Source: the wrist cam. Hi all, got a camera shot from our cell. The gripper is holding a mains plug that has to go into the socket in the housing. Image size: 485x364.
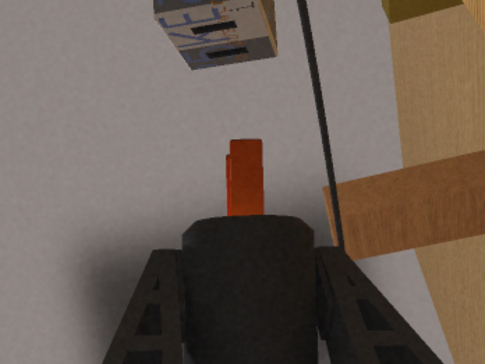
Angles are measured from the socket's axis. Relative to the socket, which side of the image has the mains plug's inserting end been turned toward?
Right
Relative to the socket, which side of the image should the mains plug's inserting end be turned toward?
Left
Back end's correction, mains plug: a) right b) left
a
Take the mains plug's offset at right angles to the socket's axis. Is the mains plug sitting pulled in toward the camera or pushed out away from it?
Pushed out away from the camera, 14.1 mm.
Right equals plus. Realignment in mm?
-2.9 mm
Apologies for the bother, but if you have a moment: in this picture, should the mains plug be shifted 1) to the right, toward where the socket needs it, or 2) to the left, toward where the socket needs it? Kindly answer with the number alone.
2
